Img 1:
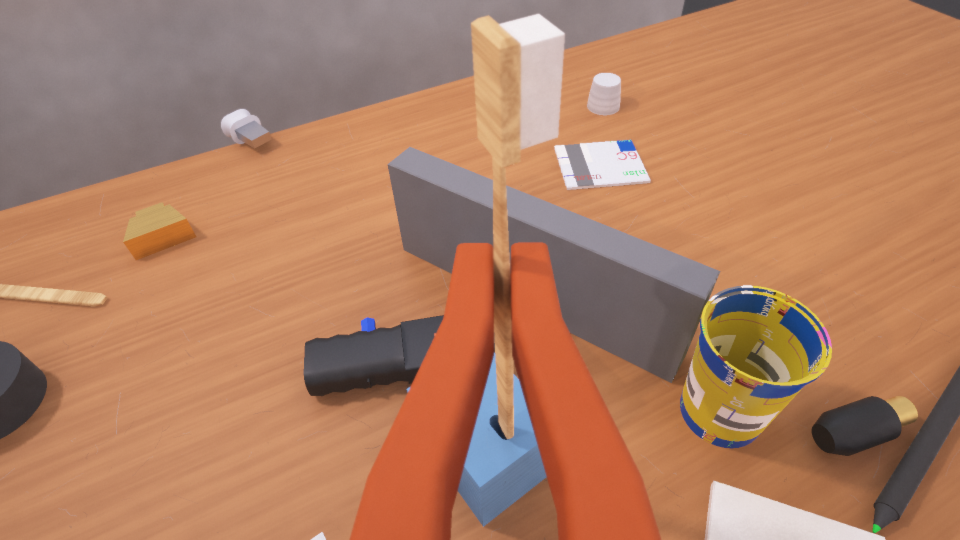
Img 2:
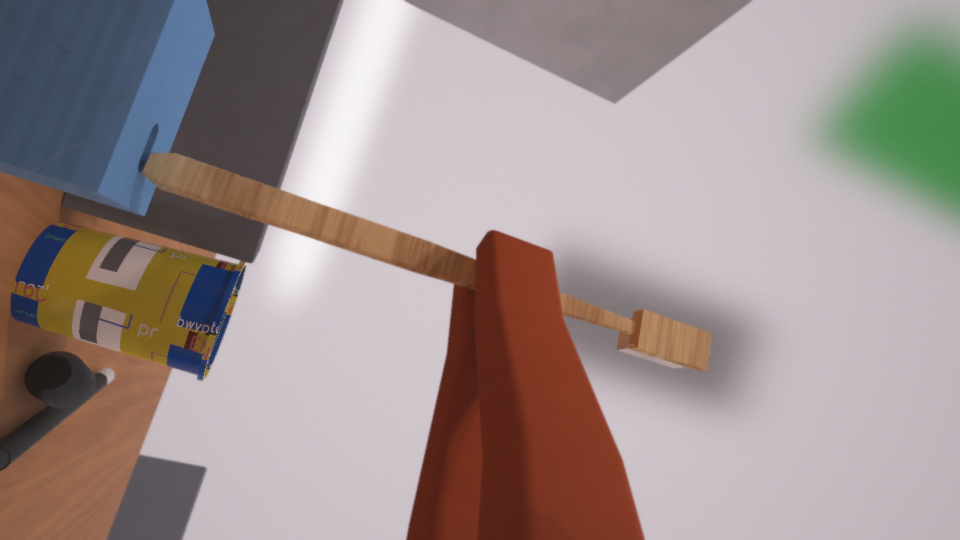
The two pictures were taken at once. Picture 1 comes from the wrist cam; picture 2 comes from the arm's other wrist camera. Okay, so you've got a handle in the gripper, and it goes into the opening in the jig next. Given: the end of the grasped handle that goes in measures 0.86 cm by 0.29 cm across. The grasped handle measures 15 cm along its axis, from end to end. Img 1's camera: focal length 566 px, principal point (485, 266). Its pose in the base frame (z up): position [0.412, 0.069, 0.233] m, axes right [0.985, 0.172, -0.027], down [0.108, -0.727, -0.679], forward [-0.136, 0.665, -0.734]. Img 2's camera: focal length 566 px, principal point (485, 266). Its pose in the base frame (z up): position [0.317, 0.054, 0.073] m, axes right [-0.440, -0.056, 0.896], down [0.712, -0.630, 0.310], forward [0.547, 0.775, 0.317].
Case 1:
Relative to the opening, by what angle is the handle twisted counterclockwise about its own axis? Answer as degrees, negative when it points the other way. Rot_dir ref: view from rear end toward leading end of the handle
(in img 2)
-11
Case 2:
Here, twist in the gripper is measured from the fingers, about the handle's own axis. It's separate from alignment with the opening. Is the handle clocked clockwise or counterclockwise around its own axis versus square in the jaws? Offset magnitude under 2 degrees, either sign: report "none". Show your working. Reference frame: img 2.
Across its leading end, its midline runs from (142, 174) to (152, 153)
Square in the fingers, that would run from (141, 171) to (152, 156)
So it's rolled about 27° counterclockwise
=> Counterclockwise
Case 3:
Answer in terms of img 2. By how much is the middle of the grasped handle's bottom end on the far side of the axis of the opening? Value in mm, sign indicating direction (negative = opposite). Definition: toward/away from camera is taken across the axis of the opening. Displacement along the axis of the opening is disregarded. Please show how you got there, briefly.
Img 2: leading end at (147, 163), opening at (148, 148)
Img 1: leading end at (506, 432), opening at (501, 427)
Let g be the gap along the axis, d the offset away from img 2's camera, and s the offset downward in img 2
s ≈ 3.2 mm
In img 2 it looks 0.7 mm out along the axis: 0.97 g + 0.24 d = 0.7
In img 1 it looks 1.8 mm across the axis (right is positive): 0.71 d + 0.7 s = 1.8
Solving: g = 0.9 mm, d = -0.6 mm
=> -0.6
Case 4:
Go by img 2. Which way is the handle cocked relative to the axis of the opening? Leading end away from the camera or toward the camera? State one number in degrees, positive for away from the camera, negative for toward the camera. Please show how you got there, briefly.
If it were straight, the handle would be seen about 77° from end-on
It's seen about 76° from end-on
Its rear end leans 77 - 76 = 1° toward the camera, so its leading end points away from the camera
=> +1
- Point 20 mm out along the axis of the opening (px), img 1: (500, 399)
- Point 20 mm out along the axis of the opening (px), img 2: (246, 182)
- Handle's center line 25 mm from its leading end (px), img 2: (268, 204)
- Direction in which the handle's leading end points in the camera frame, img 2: [-0.90, -0.31, -0.30]
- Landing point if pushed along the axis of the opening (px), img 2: (142, 162)
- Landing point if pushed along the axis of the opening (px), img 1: (506, 434)
